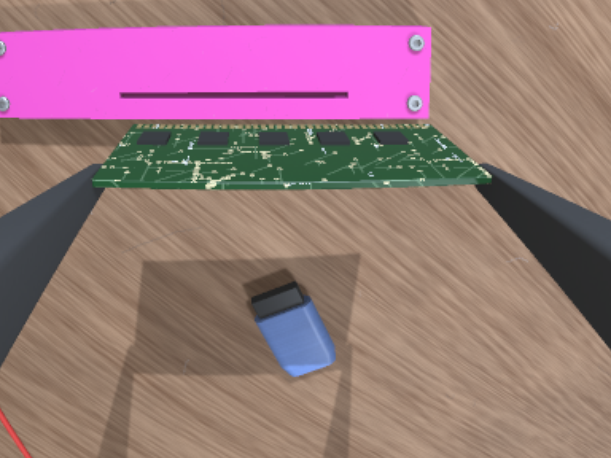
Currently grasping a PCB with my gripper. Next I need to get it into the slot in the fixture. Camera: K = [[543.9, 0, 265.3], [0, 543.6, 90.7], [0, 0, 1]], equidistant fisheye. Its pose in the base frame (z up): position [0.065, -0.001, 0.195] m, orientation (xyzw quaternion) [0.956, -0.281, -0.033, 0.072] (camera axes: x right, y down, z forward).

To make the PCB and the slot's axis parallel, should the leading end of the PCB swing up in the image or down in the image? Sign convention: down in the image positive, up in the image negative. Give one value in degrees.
3
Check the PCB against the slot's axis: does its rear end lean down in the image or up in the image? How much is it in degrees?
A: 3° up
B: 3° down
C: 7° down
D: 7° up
B
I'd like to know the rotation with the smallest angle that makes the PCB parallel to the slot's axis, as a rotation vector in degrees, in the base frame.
[-4, -1, 0]
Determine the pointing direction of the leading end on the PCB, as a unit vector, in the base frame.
[-0.02, 0.07, -1.00]
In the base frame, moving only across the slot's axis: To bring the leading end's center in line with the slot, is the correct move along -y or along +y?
+y
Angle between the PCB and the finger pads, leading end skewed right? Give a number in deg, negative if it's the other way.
-1
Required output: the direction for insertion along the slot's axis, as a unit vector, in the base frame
[0.00, 0.00, -1.00]
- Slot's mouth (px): (231, 95)
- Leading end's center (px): (284, 127)
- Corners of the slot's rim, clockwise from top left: (122, 92), (344, 92), (344, 98), (123, 99)
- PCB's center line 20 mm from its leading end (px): (290, 151)
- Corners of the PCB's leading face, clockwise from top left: (140, 124), (423, 123), (423, 129), (140, 129)
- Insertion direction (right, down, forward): [0.02, -0.16, 0.99]
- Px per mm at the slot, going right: 2.9
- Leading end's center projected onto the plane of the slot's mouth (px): (282, 98)
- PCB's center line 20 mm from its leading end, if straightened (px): (285, 147)
